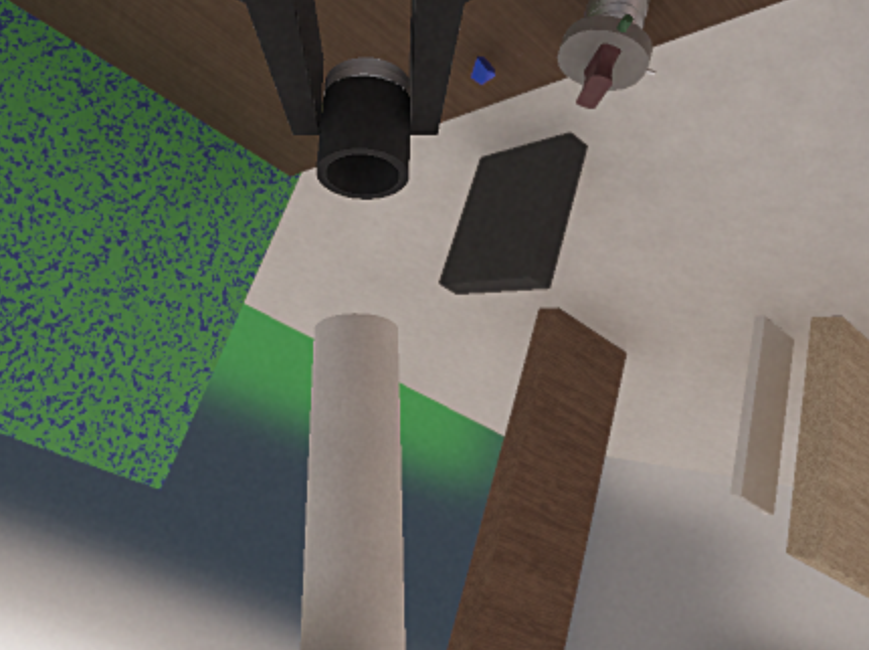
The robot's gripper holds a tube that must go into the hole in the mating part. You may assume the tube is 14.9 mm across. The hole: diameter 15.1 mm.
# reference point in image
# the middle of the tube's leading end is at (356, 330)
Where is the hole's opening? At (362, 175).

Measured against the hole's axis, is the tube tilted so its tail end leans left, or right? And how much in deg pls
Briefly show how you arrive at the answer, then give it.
Tip at (356, 330)
30 mm back along its center line: (354, 510)
If it were straight, that would be at (345, 510)
The difference has a component of 8.7 px right
At about 6.38 px/mm, that's 8.7 / 6.38 = 1.4 mm
Its tail end leans asin(1.4 / 30) = 3° that way, so its tip points left
So: right, 3°
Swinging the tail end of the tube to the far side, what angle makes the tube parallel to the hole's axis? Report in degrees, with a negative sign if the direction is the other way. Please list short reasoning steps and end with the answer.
Tip at (356, 330)
30 mm back along its center line: (354, 510)
If it were straight, that would be at (345, 510)
The difference has a component of 0.7 px to the near side
At about 1.01 px/mm, that's 0.7 / 1.01 = 0.7 mm
Its tail end leans asin(0.7 / 30) = 1° that way, so its tip points to the far side
So: 1
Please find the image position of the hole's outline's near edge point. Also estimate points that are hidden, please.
(363, 154)
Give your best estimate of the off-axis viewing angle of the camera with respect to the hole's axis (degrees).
57°
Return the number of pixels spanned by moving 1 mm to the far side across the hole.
2.6
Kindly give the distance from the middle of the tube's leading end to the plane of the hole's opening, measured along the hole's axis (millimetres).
34.5 mm
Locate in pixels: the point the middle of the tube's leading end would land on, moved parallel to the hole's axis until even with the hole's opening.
(365, 169)
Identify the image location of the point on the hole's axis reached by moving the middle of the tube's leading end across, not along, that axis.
(352, 334)
